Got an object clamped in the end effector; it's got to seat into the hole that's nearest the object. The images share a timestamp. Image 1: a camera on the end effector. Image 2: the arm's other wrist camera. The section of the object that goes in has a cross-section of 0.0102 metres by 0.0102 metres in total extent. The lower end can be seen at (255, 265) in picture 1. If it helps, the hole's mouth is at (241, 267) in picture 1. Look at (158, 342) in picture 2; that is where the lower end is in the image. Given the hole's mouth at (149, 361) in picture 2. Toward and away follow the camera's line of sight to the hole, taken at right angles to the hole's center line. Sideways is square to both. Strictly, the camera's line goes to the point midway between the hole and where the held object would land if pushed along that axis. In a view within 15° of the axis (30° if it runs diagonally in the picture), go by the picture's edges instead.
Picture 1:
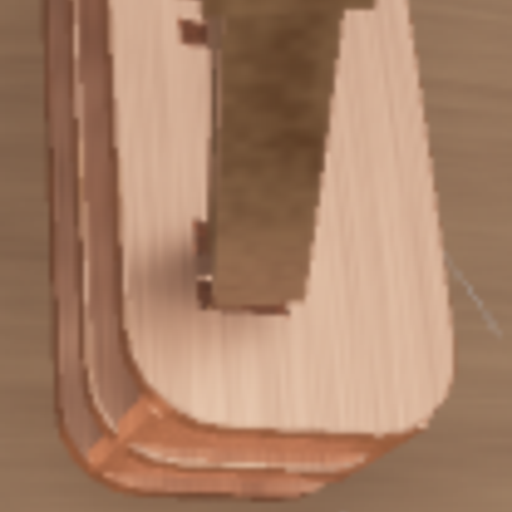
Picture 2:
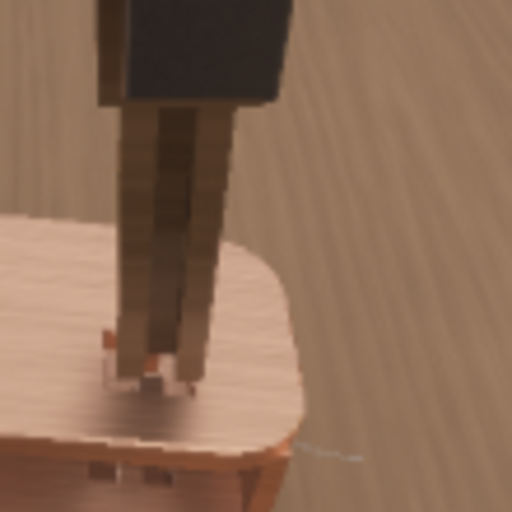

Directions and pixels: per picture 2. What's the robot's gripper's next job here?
Tilt the object's upper end 4° to the right and 20° away from the viewer, pivoting on its lower end. Move the object 0.6 mm to the left and 0.8 mm toward the viewer. Then slide it straight in.

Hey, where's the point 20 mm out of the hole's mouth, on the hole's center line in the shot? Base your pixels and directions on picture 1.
(310, 194)

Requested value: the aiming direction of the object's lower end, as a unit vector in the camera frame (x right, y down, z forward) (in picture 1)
[0.07, 0.41, 0.91]

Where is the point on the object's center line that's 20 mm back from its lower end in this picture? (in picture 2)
(165, 248)

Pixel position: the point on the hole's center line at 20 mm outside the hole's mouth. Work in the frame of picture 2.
(178, 228)

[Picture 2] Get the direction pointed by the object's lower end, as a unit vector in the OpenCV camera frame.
[0.07, 0.41, 0.91]

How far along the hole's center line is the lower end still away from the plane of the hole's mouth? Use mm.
2.5 mm

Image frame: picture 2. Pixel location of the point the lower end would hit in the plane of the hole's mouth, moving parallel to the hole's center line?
(155, 358)

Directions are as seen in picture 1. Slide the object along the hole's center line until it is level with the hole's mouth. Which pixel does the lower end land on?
(247, 274)

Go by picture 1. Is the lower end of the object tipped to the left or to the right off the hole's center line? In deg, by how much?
19° right
